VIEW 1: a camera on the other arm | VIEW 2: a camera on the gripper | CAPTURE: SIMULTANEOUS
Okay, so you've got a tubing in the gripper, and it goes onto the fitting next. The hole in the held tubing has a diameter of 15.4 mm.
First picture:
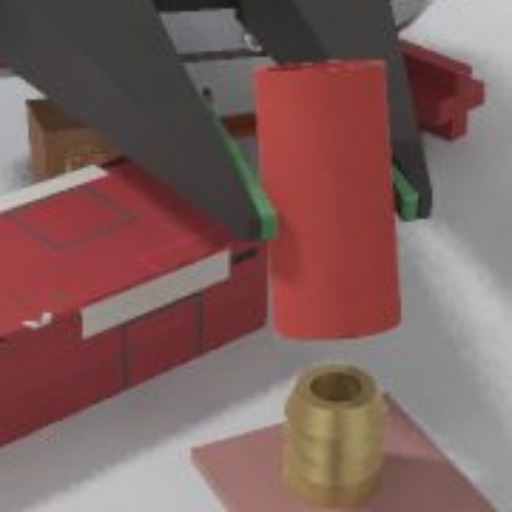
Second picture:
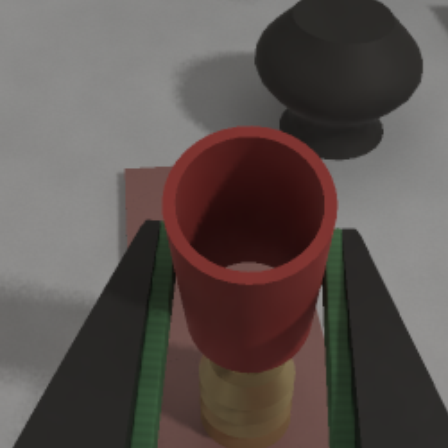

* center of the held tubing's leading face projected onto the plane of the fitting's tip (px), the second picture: (247, 356)
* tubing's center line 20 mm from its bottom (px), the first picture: (328, 186)
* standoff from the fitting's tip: 10.6 mm
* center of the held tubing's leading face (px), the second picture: (249, 312)
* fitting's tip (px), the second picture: (247, 355)
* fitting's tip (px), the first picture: (336, 387)
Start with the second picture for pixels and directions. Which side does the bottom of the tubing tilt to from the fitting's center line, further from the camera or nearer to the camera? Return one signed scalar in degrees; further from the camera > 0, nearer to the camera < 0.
21
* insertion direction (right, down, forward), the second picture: [-0.07, 0.80, 0.59]
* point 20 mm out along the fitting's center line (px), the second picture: (250, 268)
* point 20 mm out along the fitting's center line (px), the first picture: (340, 269)
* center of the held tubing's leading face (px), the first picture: (338, 325)
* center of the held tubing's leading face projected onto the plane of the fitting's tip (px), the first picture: (336, 387)
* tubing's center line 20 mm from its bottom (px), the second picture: (249, 261)
